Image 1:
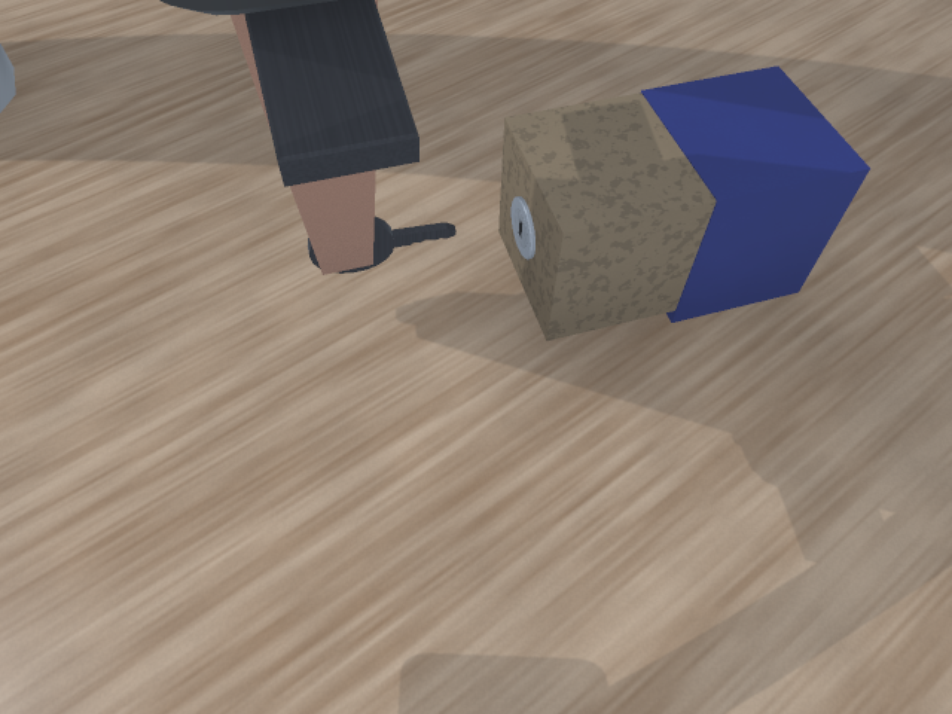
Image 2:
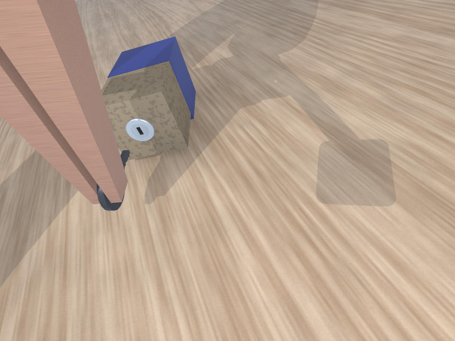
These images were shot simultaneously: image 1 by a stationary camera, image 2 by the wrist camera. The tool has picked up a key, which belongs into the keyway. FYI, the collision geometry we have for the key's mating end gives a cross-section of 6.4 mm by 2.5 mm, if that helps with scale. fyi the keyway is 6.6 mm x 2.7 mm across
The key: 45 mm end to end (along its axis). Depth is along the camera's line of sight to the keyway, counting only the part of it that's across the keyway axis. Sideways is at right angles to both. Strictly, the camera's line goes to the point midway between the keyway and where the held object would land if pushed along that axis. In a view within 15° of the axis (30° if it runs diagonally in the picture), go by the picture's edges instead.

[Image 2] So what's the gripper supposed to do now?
Tilt the key's tail end 3.2° to the right, pivoting on its leading end. Roll it 10.8° anticlockwise, as seen from its tail end. Shift the key 3.8 mm to the right and 3.3 mm nearer to the camera. Then push it straight in.
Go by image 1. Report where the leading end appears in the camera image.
(455, 230)
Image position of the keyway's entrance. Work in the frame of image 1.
(520, 228)
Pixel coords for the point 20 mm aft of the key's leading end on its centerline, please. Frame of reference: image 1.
(390, 239)
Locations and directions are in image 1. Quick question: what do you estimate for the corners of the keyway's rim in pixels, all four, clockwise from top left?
(519, 217), (522, 223), (521, 239), (518, 233)
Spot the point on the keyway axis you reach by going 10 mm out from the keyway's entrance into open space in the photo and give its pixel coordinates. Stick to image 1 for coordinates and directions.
(489, 235)
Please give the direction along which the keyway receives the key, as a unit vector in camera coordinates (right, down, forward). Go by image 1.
[0.96, -0.23, 0.17]
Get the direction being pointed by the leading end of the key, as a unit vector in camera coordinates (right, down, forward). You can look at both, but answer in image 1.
[0.97, -0.17, 0.19]
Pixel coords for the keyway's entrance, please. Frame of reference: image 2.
(140, 130)
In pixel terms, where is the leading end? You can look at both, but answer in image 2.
(127, 151)
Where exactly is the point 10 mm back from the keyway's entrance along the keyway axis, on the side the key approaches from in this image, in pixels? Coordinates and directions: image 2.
(137, 140)
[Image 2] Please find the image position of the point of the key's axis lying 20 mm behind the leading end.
(118, 172)
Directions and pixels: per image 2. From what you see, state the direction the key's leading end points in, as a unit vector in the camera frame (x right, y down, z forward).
[0.00, -0.70, 0.71]
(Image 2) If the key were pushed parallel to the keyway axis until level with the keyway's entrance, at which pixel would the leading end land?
(133, 132)
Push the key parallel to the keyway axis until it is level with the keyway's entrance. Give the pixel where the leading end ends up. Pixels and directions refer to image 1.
(515, 217)
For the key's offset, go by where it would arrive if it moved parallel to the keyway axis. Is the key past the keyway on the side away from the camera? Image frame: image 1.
Yes
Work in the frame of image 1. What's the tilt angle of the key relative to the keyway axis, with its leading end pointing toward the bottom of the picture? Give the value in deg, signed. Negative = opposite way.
3.2
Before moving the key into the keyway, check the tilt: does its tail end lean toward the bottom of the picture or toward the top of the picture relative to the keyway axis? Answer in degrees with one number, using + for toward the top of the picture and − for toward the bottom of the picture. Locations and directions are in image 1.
3.2
